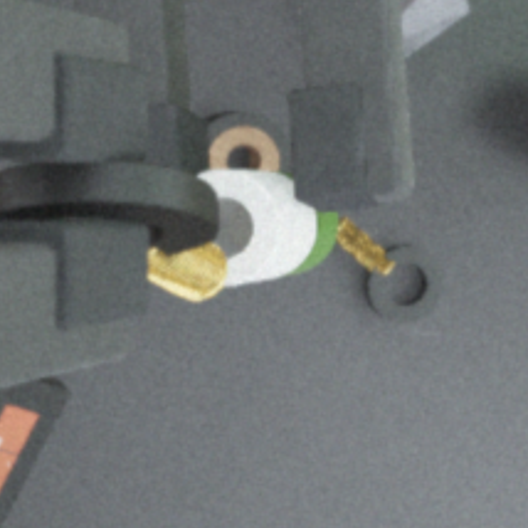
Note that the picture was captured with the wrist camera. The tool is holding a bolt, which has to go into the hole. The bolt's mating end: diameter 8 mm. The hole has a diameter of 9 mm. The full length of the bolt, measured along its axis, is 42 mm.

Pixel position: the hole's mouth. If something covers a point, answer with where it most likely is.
x=221, y=227
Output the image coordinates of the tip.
x=199, y=271
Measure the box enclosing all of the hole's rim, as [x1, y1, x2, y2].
[188, 196, 253, 259]
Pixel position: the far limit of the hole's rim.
x=188, y=231
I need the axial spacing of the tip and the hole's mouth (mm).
8.8
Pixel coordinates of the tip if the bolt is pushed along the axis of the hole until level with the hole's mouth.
x=225, y=268
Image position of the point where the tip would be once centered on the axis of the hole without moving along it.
x=195, y=229
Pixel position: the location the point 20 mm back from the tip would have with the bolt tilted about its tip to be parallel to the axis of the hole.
x=131, y=281
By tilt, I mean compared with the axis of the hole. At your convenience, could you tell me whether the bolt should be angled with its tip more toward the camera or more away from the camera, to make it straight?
Toward
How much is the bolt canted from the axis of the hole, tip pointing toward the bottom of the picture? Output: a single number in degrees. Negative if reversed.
16
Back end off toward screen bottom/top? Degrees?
Toward screen top, 16°
